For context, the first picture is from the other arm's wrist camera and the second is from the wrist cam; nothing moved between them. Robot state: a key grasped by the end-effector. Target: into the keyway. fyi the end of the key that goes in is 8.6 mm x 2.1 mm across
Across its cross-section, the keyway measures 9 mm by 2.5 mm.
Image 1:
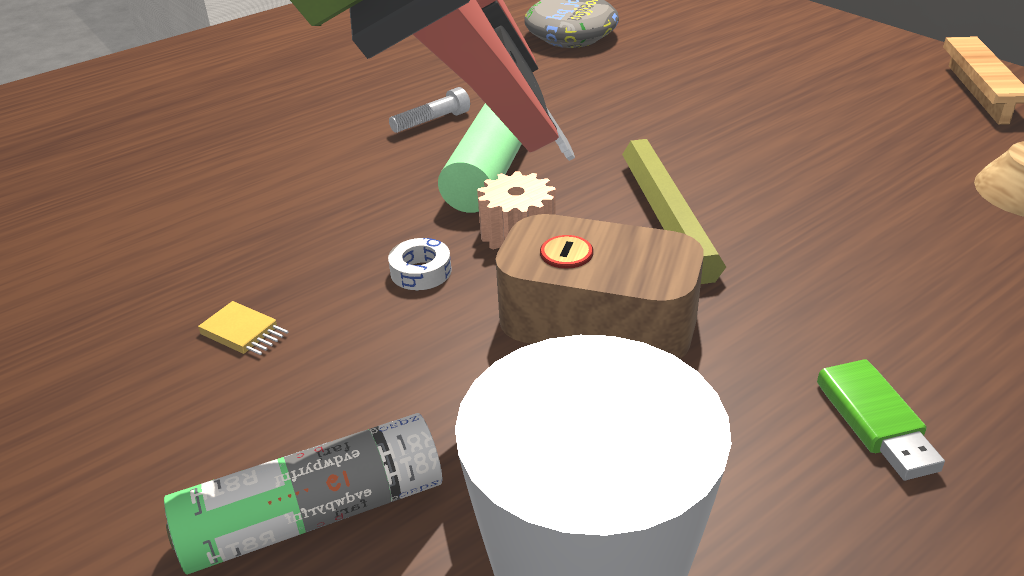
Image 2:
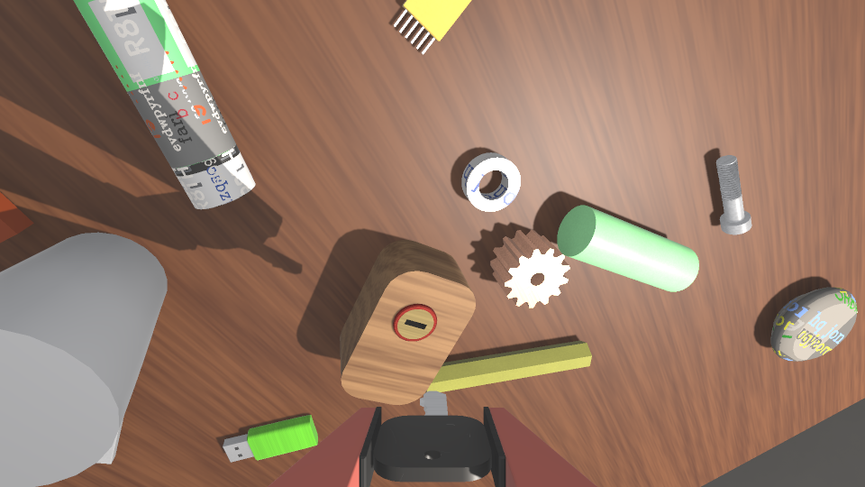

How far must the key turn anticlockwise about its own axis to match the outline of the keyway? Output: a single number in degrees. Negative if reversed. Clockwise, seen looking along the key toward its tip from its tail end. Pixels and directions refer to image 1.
-24.1
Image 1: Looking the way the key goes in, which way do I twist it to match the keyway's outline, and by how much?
Clockwise, 24.1°
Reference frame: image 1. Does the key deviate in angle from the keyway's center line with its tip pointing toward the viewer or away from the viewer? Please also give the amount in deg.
Away, 17.7°
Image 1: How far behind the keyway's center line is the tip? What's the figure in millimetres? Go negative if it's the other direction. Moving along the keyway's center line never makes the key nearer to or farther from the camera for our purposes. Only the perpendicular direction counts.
-0.4
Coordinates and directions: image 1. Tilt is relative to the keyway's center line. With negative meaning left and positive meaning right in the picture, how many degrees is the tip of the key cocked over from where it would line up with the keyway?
24.0°
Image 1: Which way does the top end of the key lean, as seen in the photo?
Left
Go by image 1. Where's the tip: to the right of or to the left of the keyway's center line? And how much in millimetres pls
Right, 1.6 mm
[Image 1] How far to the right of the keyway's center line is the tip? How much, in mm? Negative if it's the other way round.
1.6
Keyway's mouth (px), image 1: (566, 249)
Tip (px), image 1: (571, 156)
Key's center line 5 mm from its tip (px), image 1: (564, 146)
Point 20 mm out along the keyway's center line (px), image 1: (566, 197)
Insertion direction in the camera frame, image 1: [0.04, 0.79, 0.61]
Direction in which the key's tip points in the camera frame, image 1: [0.45, 0.52, 0.72]
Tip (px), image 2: (432, 394)
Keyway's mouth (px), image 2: (415, 324)
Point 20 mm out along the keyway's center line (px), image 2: (425, 359)
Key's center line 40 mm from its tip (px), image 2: (432, 457)
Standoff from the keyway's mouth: 34.8 mm
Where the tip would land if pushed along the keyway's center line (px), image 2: (414, 327)
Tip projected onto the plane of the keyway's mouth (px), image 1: (571, 249)
